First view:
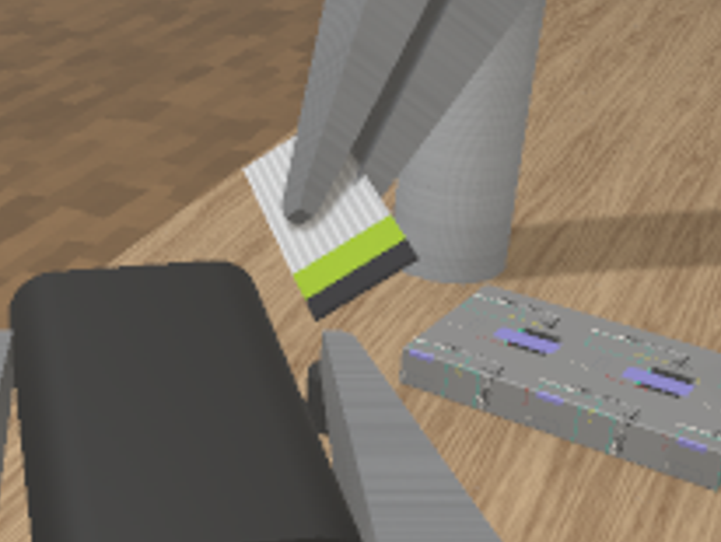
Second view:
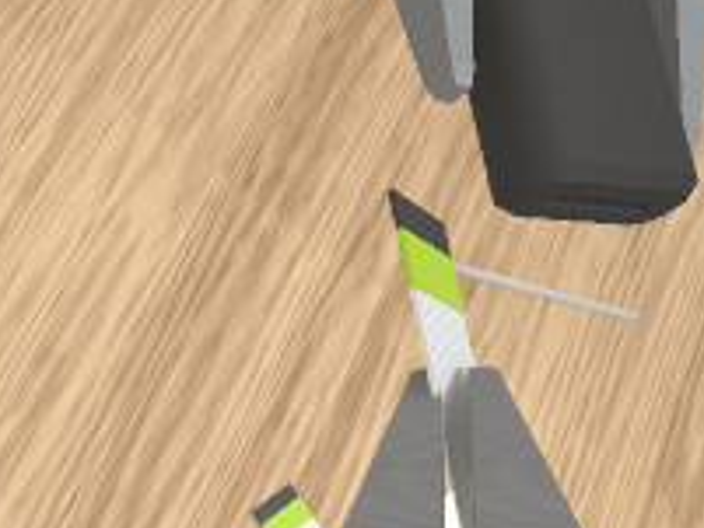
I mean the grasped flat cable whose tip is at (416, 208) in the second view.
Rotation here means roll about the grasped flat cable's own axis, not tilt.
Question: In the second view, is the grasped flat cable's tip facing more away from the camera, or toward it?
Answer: away
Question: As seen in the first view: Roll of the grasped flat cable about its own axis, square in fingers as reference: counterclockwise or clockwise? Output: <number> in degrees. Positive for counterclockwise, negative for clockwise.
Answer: -22
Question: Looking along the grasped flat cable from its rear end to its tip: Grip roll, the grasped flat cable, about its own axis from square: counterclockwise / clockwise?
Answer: counterclockwise
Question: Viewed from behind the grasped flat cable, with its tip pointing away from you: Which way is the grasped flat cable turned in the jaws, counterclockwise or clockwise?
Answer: counterclockwise
